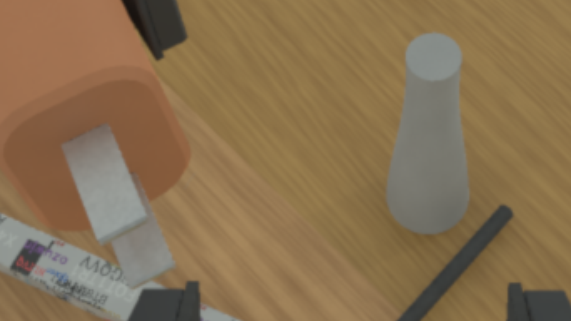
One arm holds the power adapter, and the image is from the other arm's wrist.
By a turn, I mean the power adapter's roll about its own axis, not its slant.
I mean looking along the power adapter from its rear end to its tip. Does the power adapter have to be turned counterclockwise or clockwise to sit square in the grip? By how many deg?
Counterclockwise, 4.3°

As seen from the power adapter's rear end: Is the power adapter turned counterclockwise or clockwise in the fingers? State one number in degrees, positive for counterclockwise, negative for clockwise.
-4.3
